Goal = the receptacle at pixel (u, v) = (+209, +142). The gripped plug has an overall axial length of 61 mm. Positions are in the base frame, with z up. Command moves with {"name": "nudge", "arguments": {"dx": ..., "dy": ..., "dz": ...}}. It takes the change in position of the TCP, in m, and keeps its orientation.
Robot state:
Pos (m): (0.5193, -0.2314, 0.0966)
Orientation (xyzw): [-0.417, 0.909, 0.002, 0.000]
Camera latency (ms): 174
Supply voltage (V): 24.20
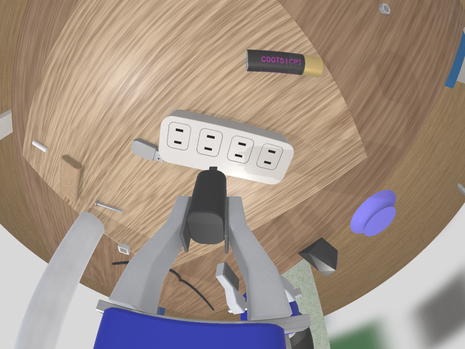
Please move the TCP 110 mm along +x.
{"name": "nudge", "arguments": {"dx": 0.1100, "dy": 0.0000, "dz": 0.0000}}
